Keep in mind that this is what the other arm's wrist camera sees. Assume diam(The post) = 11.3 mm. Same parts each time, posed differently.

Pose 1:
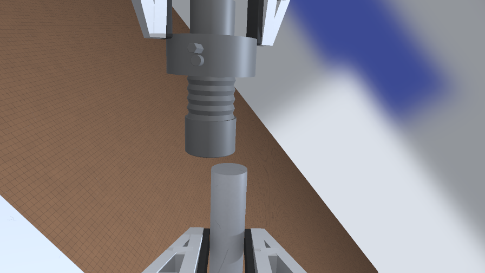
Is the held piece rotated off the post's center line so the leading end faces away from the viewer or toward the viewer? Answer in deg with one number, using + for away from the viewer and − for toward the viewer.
0

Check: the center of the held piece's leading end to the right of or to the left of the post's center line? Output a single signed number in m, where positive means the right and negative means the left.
-0.0065

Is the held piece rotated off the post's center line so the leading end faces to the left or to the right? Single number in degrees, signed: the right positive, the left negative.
0
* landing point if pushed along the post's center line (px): (210, 155)
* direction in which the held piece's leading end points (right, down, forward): [-0.04, 0.97, 0.23]

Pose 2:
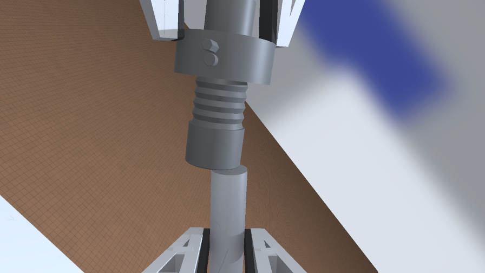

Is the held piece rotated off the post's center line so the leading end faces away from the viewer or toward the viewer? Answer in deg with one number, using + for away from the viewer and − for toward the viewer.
-3

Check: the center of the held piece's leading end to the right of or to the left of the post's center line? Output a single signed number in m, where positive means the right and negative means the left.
-0.0053

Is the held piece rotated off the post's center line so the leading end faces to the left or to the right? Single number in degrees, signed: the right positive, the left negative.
-5
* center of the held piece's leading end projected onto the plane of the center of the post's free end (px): (212, 165)
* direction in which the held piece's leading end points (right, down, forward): [-0.13, 0.98, 0.18]

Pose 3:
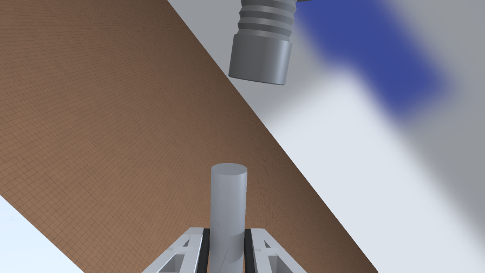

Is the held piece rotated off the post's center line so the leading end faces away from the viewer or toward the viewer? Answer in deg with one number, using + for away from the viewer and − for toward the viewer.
-1

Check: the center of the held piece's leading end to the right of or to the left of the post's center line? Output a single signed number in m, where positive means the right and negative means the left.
0.0072

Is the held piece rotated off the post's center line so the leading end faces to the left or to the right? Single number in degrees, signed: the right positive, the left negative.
-6
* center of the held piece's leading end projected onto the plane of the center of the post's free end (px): (252, 165)
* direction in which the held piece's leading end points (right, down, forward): [-0.15, 0.97, 0.21]
